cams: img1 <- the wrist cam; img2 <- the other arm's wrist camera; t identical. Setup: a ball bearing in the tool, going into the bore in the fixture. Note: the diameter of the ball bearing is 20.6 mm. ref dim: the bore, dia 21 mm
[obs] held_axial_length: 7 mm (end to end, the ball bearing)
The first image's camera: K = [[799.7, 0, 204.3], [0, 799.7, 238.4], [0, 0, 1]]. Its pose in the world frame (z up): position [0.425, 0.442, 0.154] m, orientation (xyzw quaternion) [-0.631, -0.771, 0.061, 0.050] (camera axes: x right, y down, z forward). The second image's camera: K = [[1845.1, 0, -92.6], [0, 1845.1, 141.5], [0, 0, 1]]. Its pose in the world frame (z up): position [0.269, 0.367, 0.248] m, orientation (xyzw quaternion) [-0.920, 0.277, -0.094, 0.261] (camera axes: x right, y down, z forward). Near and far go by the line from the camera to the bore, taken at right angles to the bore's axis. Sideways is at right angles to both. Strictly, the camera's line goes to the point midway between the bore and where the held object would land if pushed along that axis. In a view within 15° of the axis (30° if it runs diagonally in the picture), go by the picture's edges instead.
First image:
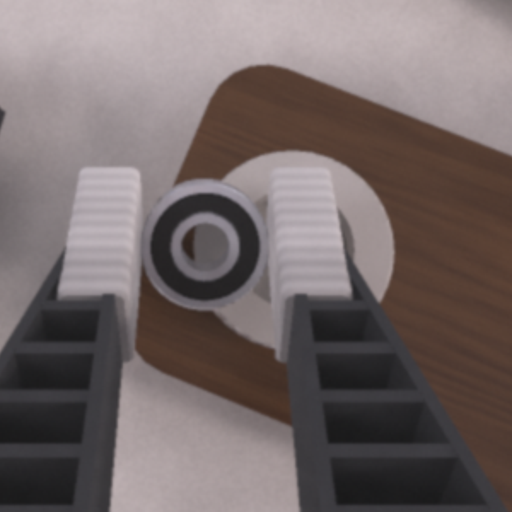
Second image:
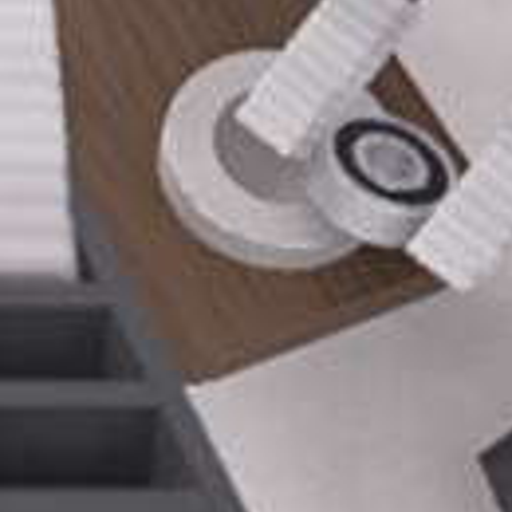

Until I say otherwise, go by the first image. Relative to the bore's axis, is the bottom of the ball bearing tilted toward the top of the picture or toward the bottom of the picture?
Up
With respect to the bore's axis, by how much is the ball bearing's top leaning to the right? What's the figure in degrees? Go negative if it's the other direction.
1.3
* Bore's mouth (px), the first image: (294, 247)
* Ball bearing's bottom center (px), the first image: (204, 240)
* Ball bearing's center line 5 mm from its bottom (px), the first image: (205, 245)
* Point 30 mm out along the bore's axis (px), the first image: (318, 215)
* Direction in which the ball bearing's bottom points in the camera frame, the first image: [-0.02, -0.17, 0.99]
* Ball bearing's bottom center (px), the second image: (372, 193)
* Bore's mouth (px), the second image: (282, 144)
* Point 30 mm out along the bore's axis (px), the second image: (326, 26)
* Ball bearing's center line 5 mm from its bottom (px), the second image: (386, 169)
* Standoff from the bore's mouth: 5.0 mm
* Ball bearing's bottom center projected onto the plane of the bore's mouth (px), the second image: (363, 211)
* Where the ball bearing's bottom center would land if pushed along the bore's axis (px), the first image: (204, 244)
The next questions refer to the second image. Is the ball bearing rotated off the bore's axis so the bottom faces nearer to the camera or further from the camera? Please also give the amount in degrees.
18.0 degrees nearer
